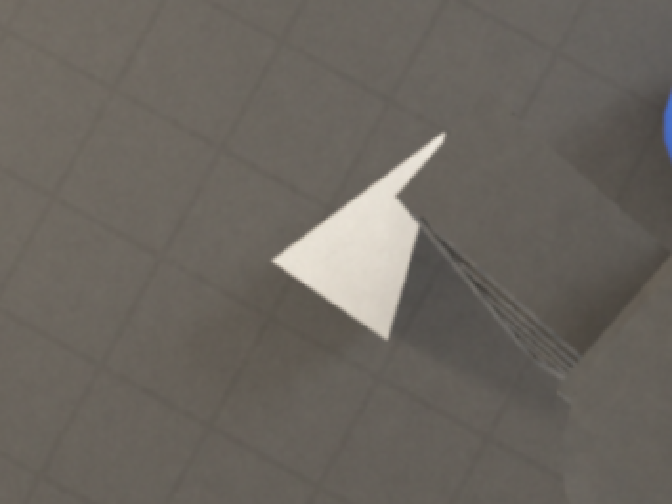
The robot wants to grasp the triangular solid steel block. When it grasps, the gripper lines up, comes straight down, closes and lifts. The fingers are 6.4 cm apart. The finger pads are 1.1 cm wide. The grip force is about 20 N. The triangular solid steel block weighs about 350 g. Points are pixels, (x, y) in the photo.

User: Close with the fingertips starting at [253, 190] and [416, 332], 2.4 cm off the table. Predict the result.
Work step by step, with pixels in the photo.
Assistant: Way in: clear.
The fingers overlap it by 1.9 cm from their tips.
Width at the pads: 3.4 cm
Once gripped, the pads press on it about 20° from head-on.
Weight: about 350 g
Center of mass: [363, 245], 0.9 cm horizontally from the middle of where it's gripped
The pads can hold that.
Answer: It's held firmly, and lifts cleanly.
